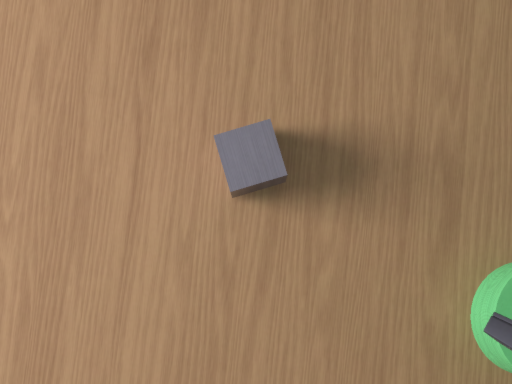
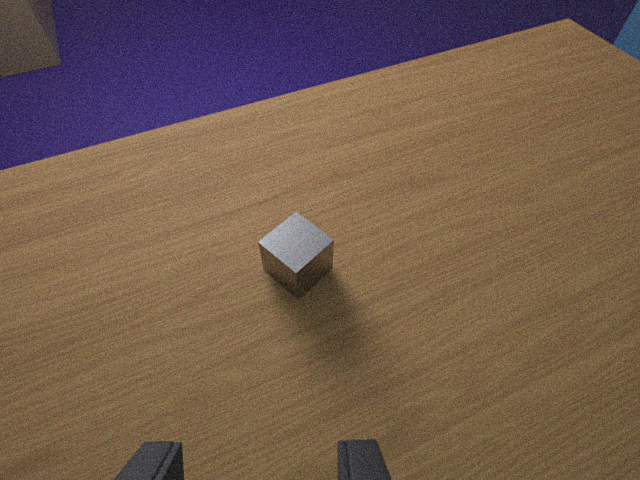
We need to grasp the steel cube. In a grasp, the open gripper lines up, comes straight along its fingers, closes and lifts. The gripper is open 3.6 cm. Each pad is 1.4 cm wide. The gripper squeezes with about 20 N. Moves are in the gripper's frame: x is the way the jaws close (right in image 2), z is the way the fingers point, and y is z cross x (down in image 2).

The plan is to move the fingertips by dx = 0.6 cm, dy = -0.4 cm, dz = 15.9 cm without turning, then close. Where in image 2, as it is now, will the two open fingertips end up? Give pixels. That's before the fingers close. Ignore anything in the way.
(275, 282) and (334, 281)

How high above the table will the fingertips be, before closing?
1.0 cm

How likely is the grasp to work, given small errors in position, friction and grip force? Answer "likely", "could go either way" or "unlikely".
unlikely
